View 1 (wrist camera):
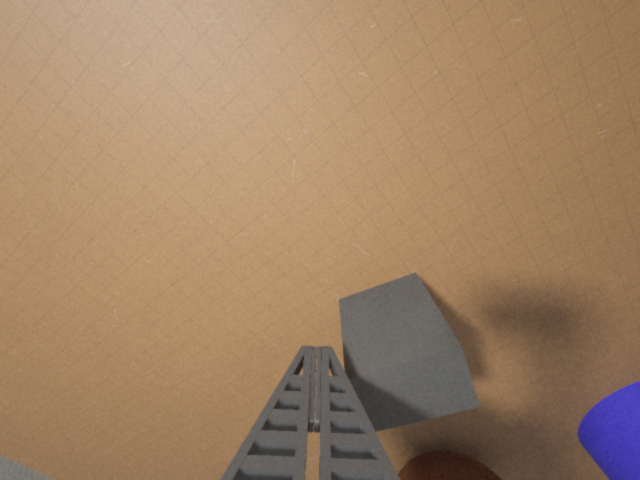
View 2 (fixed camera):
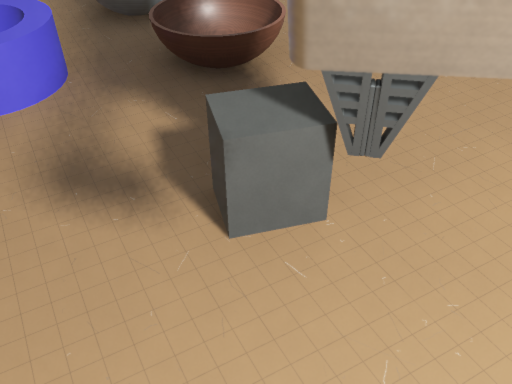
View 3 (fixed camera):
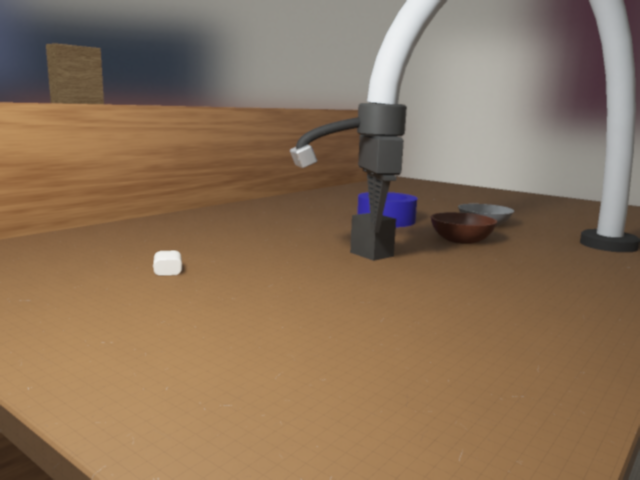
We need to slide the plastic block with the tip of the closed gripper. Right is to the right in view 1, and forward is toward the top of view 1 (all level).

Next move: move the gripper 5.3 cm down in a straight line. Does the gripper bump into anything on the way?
Yes
